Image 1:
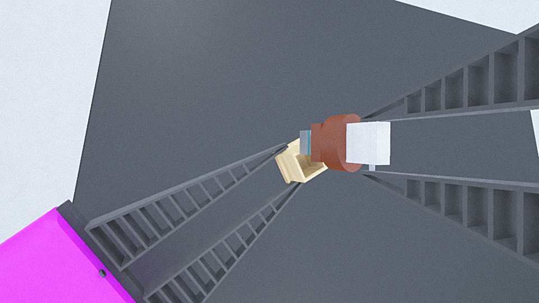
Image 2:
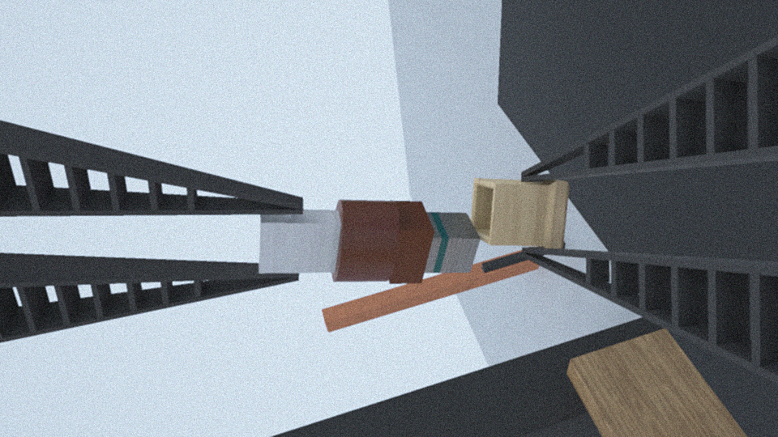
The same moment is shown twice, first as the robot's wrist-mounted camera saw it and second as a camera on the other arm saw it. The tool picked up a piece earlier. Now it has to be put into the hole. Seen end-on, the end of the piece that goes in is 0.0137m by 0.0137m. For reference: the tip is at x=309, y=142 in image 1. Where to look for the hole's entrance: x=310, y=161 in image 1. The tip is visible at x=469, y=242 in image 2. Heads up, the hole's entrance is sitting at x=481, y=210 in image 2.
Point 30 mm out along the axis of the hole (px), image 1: x=340, y=163
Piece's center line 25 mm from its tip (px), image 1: x=332, y=142
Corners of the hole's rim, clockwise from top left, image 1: x=296, y=156, x=315, y=144, x=324, y=166, x=305, y=178
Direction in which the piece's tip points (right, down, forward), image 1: [-0.39, -0.03, 0.92]
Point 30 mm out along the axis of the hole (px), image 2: x=388, y=207
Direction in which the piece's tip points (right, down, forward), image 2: [0.97, 0.02, 0.24]
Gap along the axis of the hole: 2 mm
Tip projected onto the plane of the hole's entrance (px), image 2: x=475, y=242
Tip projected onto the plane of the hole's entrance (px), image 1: x=307, y=142

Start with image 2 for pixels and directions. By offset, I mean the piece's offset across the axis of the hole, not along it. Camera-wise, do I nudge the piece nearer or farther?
nearer

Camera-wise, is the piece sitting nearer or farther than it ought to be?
farther

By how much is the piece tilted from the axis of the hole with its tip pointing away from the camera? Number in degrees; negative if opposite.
+2.3

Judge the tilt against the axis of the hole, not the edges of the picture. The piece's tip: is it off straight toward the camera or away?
Away, by 2.3°.

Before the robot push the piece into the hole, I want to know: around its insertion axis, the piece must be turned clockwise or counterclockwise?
Counterclockwise

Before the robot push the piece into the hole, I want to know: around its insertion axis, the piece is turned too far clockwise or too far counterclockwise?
Too far clockwise

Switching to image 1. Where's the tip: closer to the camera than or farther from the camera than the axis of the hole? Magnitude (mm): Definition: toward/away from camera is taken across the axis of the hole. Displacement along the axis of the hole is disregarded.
2 mm closer
